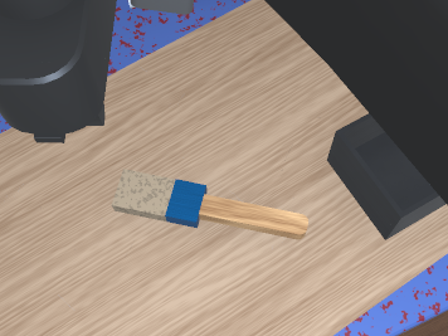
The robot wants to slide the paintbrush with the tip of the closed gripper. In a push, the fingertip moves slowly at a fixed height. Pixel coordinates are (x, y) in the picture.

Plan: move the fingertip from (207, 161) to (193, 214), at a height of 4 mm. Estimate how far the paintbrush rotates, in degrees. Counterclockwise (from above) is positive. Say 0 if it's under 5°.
17
